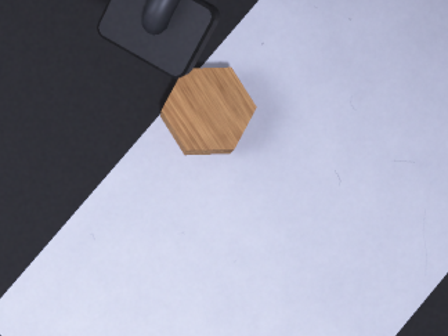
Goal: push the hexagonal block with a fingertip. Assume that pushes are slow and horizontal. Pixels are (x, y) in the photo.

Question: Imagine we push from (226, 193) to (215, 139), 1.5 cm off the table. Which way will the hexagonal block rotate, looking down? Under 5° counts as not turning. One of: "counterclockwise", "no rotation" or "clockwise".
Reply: no rotation
